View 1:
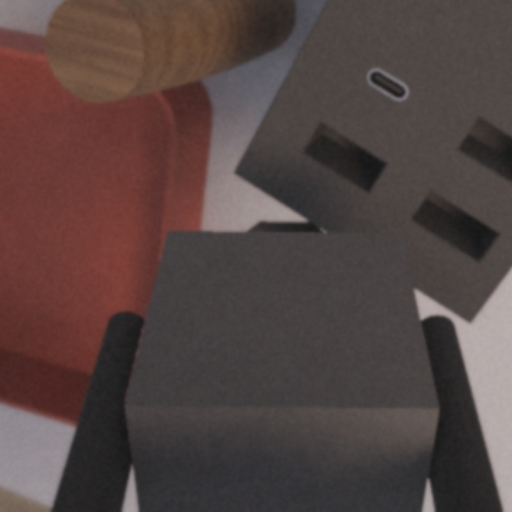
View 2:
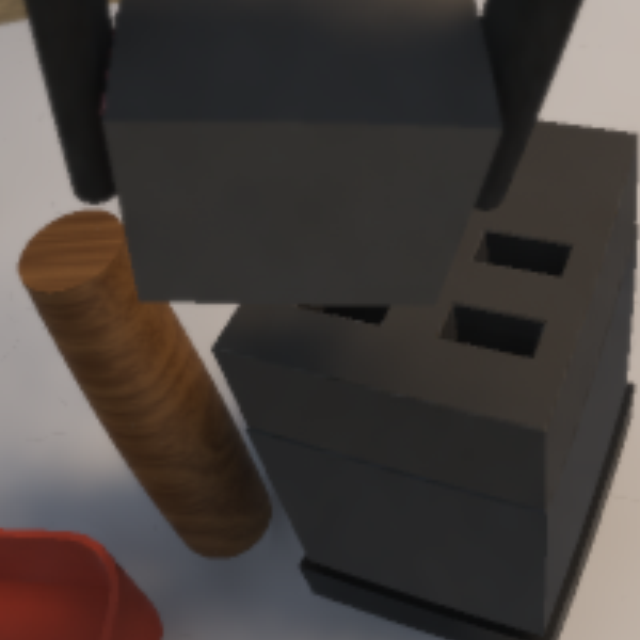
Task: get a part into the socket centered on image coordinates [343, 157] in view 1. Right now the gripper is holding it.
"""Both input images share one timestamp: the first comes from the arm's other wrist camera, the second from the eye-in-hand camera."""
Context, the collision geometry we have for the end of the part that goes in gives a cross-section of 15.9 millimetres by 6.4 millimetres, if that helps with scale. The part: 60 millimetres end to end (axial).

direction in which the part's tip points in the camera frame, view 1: [-0.02, -0.50, 0.87]
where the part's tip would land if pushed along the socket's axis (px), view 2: [305, 354]
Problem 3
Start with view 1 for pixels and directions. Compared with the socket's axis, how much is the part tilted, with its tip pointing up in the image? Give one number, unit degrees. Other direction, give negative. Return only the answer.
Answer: 15.4
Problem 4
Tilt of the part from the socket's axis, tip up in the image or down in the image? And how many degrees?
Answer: up, 15.4 degrees
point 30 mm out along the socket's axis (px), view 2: [311, 179]
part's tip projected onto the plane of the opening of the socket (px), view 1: [306, 204]
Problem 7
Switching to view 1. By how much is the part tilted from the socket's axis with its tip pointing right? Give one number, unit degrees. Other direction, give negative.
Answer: -15.1
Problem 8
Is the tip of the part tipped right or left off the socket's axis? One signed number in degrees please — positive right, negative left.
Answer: -15.1
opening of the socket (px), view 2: [345, 298]
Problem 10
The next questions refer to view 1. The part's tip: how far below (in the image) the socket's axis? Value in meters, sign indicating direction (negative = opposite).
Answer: 0.0117
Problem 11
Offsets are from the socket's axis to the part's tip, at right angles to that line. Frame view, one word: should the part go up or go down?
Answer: up
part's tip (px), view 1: [285, 229]
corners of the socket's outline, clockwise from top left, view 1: [319, 122], [386, 163], [367, 192], [302, 151]
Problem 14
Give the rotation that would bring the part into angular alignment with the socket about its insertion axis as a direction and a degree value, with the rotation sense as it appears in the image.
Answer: clockwise 25.8 deg
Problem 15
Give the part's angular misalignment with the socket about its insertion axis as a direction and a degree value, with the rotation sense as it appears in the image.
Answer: anticlockwise 25.8 deg
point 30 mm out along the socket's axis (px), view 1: [310, 196]
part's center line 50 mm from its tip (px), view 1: [282, 417]
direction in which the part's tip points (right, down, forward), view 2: [0.02, 0.48, 0.88]
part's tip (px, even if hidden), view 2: [281, 288]
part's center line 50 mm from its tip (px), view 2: [297, 90]
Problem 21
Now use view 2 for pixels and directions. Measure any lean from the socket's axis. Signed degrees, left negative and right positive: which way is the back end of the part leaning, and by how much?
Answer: +12.5°
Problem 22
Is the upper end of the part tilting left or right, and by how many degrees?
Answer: Right, 12.5 degrees
